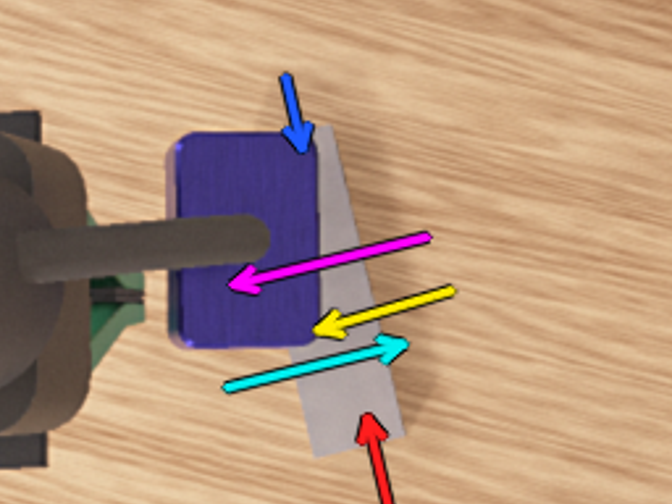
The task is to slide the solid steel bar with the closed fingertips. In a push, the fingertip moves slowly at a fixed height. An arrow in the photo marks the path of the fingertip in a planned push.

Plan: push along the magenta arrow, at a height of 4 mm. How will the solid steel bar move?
It slides, and turns counterclockwise by about 50° (seen from above).
